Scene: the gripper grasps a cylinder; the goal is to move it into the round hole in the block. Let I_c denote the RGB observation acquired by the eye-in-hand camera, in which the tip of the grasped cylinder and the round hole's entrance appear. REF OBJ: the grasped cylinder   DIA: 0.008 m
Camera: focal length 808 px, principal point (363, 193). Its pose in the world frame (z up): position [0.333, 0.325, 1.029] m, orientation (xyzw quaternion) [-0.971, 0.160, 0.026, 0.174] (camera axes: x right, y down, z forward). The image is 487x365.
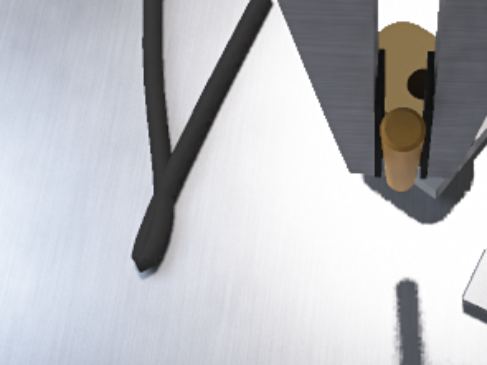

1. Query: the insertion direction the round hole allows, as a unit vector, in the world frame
[0.00, 0.00, -1.00]
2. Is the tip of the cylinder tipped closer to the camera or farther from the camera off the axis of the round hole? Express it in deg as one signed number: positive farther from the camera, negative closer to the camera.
15
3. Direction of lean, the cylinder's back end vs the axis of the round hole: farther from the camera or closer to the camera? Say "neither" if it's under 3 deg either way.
Closer
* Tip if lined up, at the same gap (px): (423, 74)
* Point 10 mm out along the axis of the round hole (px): (423, 67)
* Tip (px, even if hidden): (400, 177)
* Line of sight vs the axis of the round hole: 27 deg
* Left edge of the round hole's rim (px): (407, 86)
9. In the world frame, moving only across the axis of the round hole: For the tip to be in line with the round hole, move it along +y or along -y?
+y
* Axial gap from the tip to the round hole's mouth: 6 mm
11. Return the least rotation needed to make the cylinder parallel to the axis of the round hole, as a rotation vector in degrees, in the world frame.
[-15, 1, 0]
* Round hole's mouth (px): (424, 84)
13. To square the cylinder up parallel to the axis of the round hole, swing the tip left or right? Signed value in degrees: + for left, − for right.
-2
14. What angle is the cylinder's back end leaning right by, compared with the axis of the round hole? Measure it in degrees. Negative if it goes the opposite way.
2
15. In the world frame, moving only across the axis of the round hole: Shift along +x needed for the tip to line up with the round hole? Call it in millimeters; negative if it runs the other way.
16
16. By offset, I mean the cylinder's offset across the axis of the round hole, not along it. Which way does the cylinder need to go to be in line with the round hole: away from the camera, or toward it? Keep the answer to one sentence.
It needs to go away from the camera.
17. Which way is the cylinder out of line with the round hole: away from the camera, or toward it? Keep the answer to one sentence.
It is out of line toward the camera.
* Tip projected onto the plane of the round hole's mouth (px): (402, 184)
